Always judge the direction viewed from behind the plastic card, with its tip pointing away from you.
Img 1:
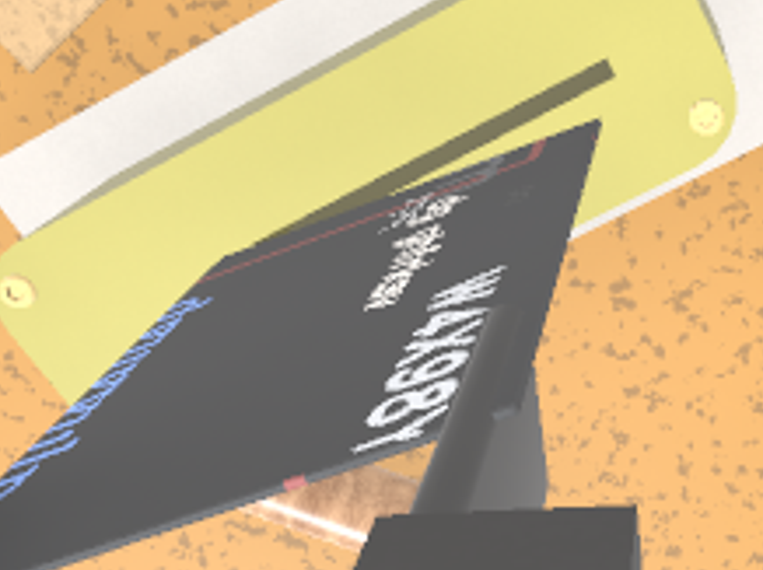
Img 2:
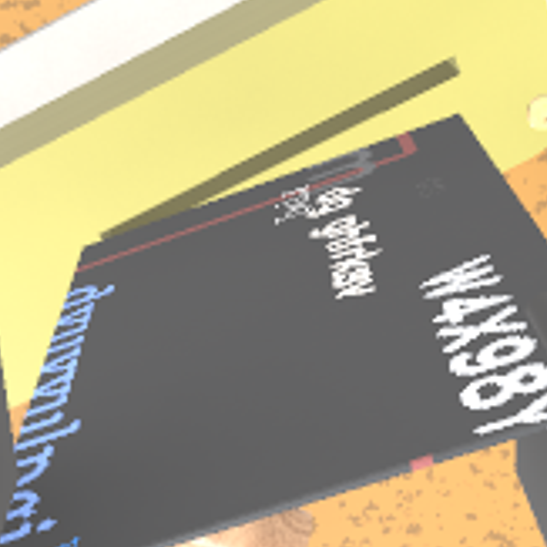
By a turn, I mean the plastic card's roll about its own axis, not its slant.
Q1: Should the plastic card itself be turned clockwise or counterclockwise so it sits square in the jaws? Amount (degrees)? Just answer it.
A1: Clockwise, 17 degrees
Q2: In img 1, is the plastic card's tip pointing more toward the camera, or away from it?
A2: Away
